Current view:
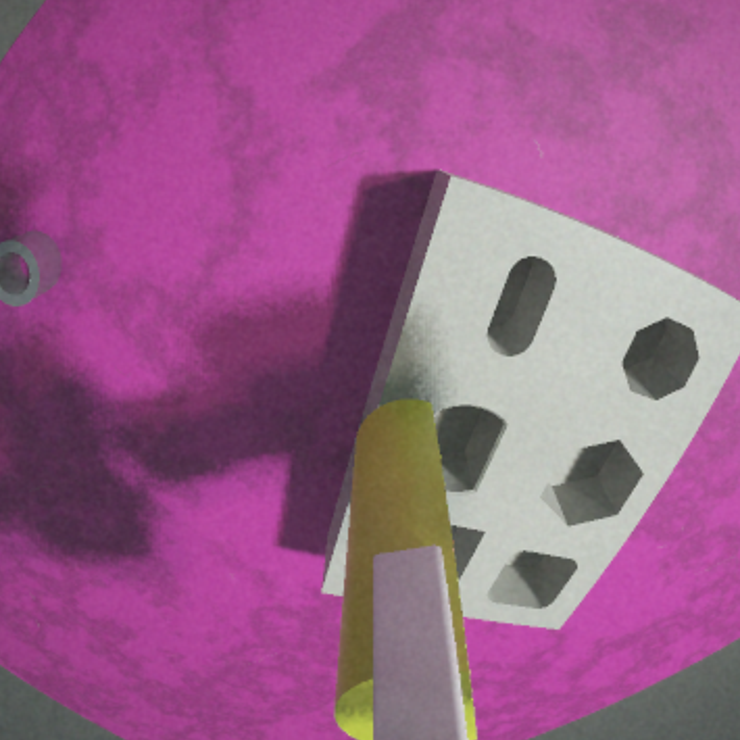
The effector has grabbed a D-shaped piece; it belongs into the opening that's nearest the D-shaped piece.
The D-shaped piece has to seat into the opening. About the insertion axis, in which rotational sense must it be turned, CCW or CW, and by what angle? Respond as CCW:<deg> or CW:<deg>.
CW:26
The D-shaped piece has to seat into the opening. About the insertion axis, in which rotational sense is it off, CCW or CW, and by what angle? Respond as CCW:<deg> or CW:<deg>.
CCW:26
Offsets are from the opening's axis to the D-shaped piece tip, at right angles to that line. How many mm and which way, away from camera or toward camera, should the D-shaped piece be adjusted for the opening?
7 mm away from the camera.
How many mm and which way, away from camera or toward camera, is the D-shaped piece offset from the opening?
7 mm toward the camera.
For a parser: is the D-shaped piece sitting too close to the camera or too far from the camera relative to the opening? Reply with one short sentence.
It is too close to the camera.
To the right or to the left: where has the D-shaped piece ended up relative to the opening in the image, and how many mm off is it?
To the left, 17 mm
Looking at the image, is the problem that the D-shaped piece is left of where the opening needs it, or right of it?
It's left of it.
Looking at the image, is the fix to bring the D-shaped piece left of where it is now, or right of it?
The fix is to bring it right.
